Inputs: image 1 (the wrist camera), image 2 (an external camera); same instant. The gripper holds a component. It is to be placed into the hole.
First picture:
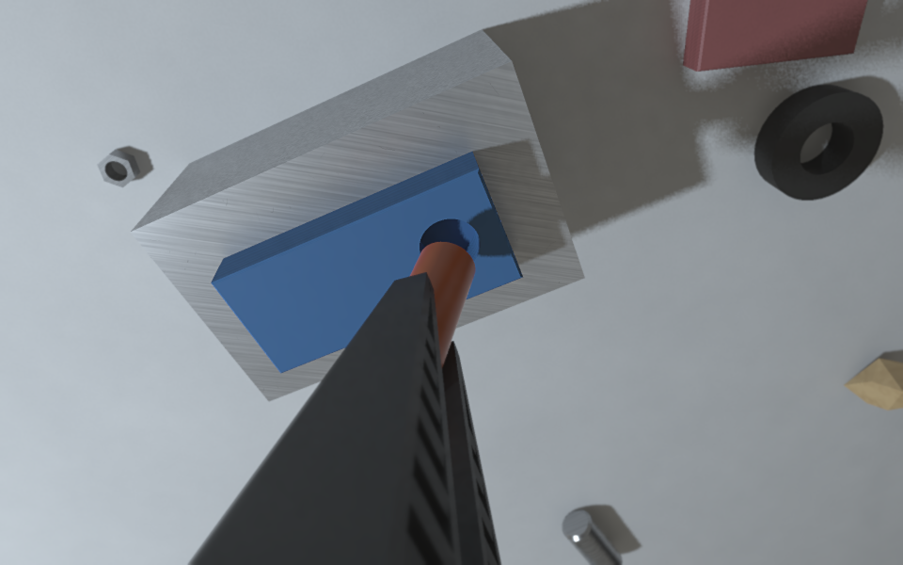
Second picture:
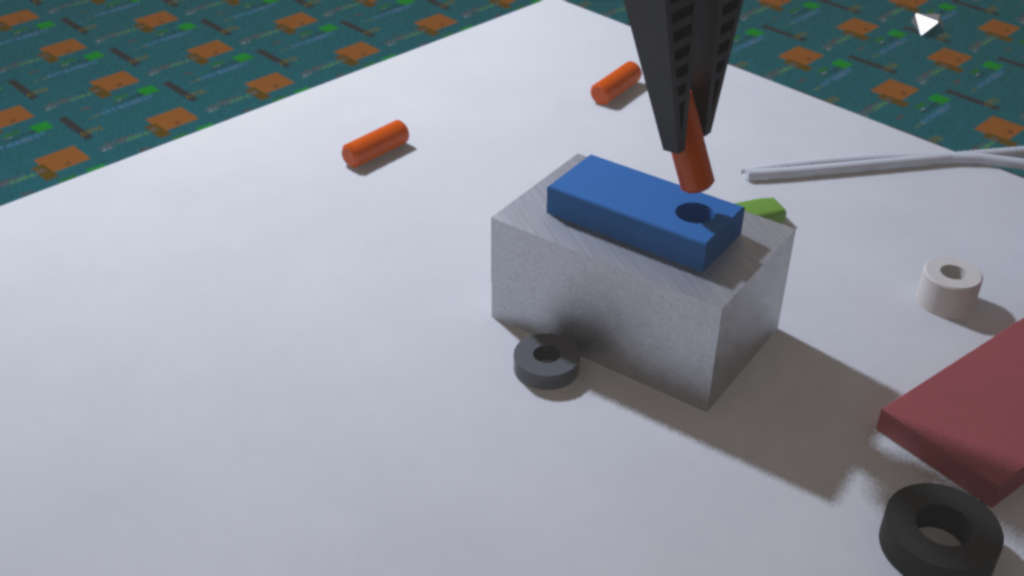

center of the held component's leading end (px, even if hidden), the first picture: [448, 261]
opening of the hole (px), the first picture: [449, 246]
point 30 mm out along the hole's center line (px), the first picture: [463, 317]
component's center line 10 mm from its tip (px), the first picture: [437, 289]
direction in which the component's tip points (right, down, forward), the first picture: [0.25, -0.63, 0.74]
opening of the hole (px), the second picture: [694, 212]
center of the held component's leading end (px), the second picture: [698, 187]
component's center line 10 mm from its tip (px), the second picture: [692, 163]
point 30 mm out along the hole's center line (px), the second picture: [703, 143]
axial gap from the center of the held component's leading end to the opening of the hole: 9.9 mm
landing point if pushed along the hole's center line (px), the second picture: [695, 210]
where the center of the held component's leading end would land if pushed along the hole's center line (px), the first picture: [445, 241]

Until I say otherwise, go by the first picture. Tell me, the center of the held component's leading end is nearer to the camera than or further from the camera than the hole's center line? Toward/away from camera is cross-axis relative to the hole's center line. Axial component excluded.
nearer

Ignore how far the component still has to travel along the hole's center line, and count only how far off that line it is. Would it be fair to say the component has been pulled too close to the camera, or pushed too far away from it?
pulled

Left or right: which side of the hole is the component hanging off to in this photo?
left

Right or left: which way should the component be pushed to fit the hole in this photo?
It should be pushed to the right.

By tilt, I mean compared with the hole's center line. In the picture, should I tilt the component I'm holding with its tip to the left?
Yes

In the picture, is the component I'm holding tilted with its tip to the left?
No

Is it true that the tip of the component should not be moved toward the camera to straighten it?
Yes

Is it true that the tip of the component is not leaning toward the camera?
No
